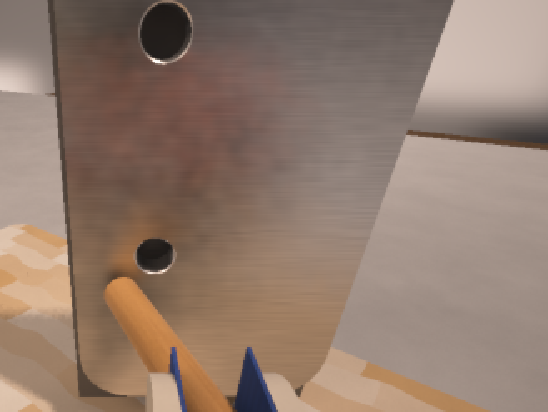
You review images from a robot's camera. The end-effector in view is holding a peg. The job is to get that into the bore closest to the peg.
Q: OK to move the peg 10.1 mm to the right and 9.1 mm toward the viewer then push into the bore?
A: Not yet. Swing the peg's back end 21° to the left, pivoting on its leading end. Then make that move, and slide it straight in.
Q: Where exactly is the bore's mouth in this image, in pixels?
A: (154, 256)
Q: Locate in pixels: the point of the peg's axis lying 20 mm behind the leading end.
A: (150, 334)
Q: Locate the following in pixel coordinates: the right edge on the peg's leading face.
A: (133, 287)
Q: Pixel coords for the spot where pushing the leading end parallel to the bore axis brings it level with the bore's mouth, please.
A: (119, 287)
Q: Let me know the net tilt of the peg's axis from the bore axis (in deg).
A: 21
